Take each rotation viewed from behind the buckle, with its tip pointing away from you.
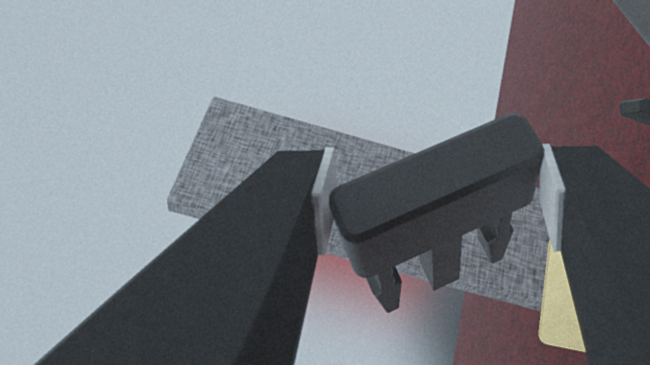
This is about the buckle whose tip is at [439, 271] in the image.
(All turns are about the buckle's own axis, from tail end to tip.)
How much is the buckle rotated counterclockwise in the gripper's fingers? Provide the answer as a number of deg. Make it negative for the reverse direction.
24
